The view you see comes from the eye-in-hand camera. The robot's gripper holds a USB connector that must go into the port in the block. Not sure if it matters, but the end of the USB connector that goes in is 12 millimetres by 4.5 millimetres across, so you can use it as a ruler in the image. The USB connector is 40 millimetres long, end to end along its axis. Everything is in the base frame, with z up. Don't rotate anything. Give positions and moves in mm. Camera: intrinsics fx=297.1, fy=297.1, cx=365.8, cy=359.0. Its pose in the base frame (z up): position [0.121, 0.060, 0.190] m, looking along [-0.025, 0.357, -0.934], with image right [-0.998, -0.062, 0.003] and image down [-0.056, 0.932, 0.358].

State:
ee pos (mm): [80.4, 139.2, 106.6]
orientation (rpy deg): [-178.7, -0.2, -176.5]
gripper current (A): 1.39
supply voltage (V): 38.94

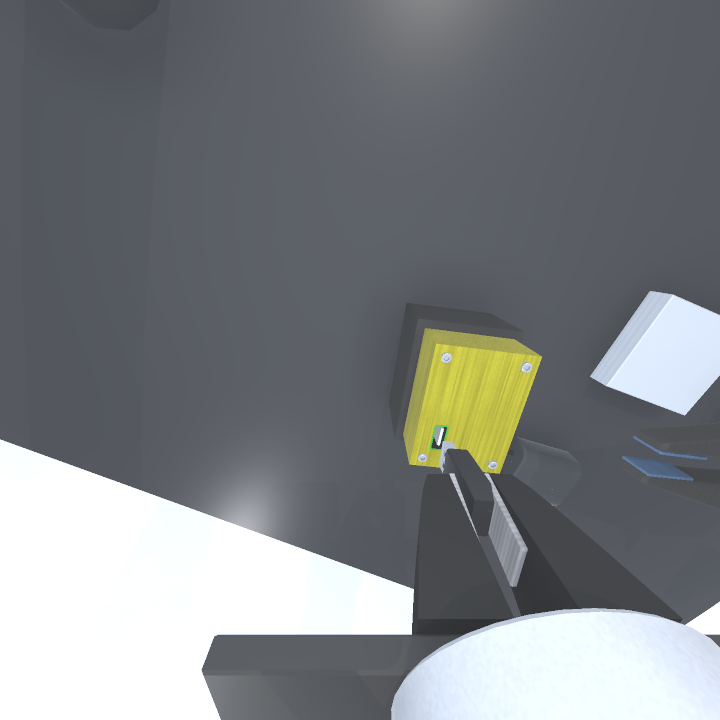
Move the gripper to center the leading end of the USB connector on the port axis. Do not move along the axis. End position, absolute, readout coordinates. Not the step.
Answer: [80.7, 139.3, 106.6]
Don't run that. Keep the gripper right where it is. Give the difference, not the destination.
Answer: [0.0, 0.0, 0.0]
